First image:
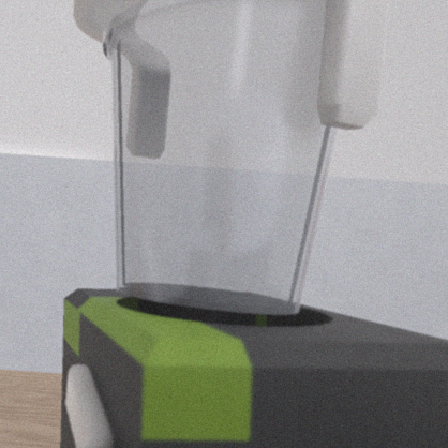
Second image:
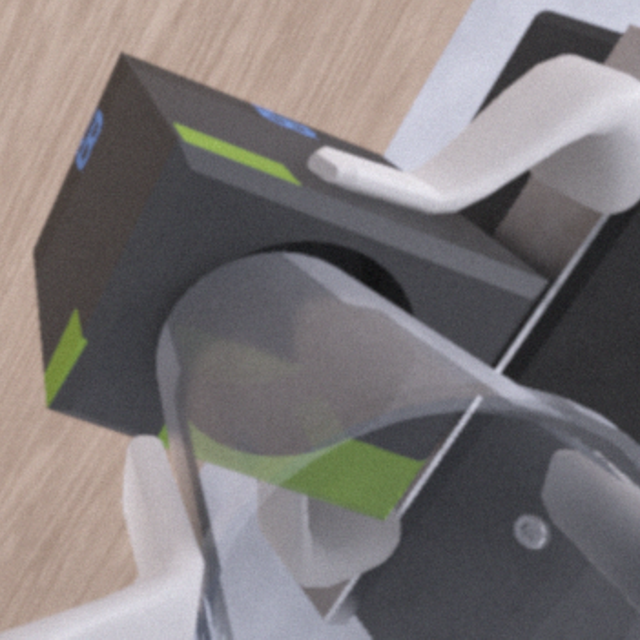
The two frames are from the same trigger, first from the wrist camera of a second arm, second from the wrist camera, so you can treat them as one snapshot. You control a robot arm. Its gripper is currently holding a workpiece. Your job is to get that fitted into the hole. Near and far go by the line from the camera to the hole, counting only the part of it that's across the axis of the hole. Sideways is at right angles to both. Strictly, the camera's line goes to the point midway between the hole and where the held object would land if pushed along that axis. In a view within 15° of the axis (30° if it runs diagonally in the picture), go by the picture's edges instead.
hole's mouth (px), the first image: (216, 307)
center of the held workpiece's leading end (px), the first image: (201, 298)
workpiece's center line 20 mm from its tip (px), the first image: (212, 181)
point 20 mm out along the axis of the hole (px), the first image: (219, 185)
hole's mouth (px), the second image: (291, 354)
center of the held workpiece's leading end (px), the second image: (267, 356)
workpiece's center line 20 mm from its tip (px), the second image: (325, 444)
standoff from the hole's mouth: 1.0 mm
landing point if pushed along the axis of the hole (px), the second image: (264, 352)
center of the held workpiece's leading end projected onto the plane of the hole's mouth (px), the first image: (201, 304)
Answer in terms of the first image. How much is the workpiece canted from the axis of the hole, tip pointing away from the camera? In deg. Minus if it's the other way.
-1
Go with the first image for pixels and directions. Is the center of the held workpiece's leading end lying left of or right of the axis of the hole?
left
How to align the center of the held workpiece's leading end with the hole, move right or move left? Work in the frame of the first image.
right
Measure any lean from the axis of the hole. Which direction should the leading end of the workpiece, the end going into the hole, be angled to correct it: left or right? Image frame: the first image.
right
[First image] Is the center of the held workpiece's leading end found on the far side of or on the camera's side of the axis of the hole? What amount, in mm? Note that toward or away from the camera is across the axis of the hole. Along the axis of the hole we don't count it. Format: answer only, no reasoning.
2.6 mm to the far side
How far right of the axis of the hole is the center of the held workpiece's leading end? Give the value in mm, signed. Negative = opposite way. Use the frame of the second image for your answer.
-2.8
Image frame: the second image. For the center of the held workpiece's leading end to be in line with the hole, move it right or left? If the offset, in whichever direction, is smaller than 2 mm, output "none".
right
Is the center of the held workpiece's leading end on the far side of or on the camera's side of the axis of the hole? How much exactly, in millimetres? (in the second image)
2.1 mm to the camera's side
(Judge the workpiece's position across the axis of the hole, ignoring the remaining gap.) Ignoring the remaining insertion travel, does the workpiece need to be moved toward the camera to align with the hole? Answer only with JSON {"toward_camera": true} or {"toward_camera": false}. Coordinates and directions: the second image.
{"toward_camera": false}
